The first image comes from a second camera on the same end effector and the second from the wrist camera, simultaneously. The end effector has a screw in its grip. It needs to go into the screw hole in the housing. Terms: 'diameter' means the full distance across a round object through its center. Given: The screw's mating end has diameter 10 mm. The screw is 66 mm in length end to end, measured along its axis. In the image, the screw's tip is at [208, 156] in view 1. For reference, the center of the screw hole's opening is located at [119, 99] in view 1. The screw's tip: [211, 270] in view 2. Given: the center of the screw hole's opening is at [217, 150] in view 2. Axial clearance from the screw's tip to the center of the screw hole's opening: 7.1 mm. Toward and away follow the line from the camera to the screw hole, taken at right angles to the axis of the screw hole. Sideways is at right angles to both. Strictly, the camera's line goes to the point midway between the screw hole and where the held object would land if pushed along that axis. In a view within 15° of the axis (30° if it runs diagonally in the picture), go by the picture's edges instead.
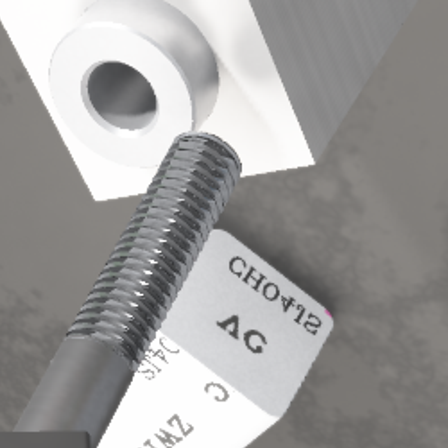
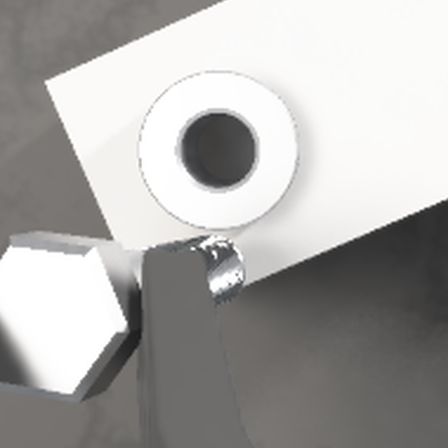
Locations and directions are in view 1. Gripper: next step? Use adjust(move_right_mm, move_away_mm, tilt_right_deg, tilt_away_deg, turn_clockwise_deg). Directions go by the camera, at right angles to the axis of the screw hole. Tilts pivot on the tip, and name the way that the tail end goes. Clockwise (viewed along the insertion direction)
adjust(-13.8, 8.3, -6, -10, 0)
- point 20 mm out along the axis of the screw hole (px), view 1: [50, 187]
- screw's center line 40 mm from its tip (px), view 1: [73, 405]
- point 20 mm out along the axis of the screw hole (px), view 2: [209, 152]
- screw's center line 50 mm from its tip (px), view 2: [91, 305]
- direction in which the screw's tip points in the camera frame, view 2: [0.31, -0.02, 0.95]
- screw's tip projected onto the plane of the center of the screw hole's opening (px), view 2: [214, 266]
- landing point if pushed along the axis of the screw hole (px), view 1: [230, 125]
